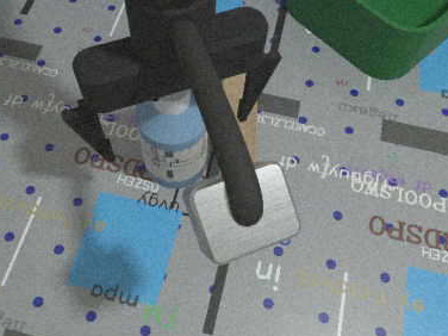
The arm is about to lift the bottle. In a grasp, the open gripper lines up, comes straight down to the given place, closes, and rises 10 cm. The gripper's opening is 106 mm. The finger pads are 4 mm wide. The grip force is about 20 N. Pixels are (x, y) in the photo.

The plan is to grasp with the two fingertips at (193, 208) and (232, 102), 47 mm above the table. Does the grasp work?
No.
